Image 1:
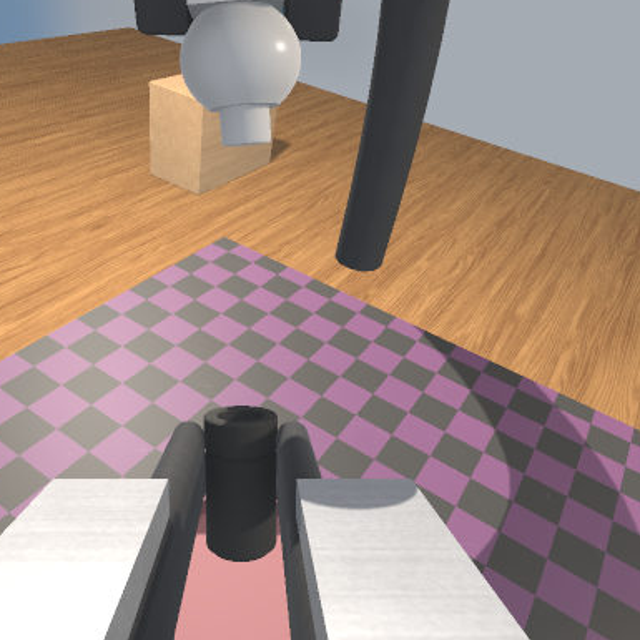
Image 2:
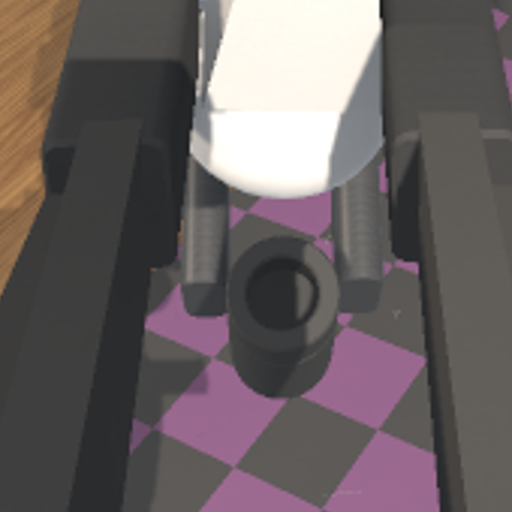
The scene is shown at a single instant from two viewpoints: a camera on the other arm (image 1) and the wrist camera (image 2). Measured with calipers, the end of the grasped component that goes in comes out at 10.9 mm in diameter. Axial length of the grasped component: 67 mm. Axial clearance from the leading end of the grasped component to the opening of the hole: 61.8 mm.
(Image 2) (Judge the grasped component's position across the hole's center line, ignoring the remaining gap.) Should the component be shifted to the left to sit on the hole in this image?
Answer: No
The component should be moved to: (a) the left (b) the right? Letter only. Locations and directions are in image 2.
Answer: b
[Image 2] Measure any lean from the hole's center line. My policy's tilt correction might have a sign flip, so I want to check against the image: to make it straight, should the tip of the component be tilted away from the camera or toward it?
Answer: The tip should be tilted away from the camera.
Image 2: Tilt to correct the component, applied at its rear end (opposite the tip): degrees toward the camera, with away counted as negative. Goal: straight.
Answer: 8.8°
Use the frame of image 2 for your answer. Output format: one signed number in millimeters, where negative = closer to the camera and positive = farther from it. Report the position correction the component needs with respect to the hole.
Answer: 1.0
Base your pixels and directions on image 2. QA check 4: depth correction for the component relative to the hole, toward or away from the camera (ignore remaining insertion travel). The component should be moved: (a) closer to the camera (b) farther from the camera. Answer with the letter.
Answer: b
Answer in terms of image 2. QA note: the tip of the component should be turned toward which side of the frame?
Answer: Right
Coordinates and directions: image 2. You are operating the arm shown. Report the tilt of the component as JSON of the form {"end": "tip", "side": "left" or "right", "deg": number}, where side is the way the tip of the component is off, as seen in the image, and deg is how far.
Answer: {"end": "tip", "side": "left", "deg": 4.1}
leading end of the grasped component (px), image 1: [246, 144]
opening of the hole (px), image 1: [240, 414]
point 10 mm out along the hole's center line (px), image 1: [240, 374]
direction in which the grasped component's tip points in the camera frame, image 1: [0.08, 0.92, 0.38]
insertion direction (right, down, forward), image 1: [0.00, 0.97, 0.23]
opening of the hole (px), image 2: [283, 292]
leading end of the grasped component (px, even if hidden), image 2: [273, 157]
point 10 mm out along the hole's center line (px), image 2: [283, 273]
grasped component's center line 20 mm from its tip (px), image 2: [287, 65]
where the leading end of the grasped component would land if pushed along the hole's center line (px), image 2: [272, 298]
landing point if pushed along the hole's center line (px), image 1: [247, 413]
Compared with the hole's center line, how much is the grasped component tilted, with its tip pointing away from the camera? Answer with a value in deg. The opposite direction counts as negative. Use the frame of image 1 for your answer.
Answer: 8.6
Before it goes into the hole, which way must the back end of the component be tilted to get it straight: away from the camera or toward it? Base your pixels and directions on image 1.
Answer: The back end must be tilted 8.6° away from the camera.
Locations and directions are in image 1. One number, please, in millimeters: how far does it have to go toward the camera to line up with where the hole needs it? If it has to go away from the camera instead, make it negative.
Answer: +0.9 mm
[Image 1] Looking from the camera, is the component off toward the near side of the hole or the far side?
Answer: Far side
